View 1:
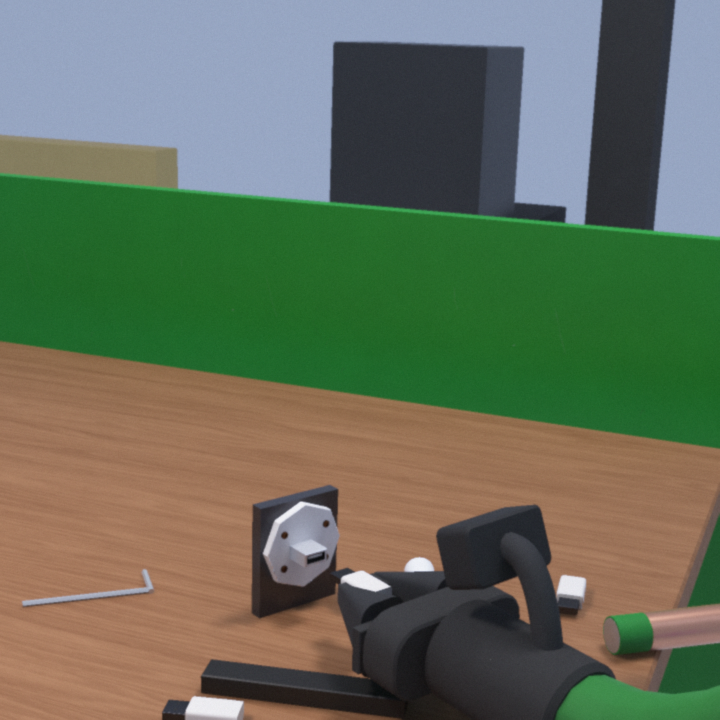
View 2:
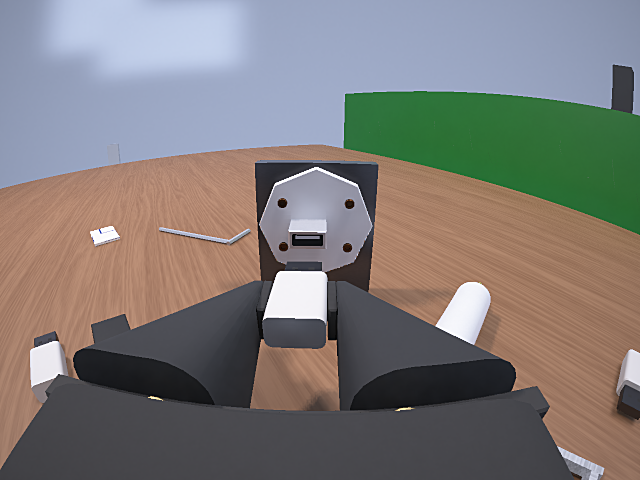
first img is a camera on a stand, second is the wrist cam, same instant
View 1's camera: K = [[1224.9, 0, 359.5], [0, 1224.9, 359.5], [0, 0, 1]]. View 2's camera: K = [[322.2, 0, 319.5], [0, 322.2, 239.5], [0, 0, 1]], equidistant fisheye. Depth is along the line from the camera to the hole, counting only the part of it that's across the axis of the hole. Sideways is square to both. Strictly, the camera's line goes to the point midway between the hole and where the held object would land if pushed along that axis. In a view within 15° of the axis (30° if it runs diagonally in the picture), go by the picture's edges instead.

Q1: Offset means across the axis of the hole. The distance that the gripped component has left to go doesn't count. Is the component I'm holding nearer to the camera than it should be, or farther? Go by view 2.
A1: It's farther than it should be.

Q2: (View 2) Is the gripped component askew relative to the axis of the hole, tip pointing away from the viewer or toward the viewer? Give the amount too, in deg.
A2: Away, 1°

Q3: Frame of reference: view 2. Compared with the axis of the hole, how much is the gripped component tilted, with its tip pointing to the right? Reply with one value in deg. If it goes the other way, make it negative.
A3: 2

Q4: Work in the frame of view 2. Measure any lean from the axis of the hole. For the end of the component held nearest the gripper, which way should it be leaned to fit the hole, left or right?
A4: right
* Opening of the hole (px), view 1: (316, 557)
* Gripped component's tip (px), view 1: (338, 573)
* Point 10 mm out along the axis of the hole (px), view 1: (326, 564)
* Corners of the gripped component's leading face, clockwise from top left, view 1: (329, 572), (347, 567), (347, 574), (329, 580)
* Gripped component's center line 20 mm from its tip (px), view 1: (360, 586)
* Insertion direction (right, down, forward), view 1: [-0.62, -0.22, 0.75]
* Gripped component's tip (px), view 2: (304, 267)
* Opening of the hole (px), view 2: (307, 240)
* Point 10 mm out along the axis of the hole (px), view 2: (306, 250)
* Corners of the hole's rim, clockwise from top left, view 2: (291, 234), (323, 234), (323, 246), (292, 245)
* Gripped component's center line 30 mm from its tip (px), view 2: (296, 317)
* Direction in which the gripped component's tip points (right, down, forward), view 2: [0.03, -0.36, 0.93]
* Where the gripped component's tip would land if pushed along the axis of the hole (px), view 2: (306, 243)
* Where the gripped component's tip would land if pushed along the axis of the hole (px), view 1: (315, 560)
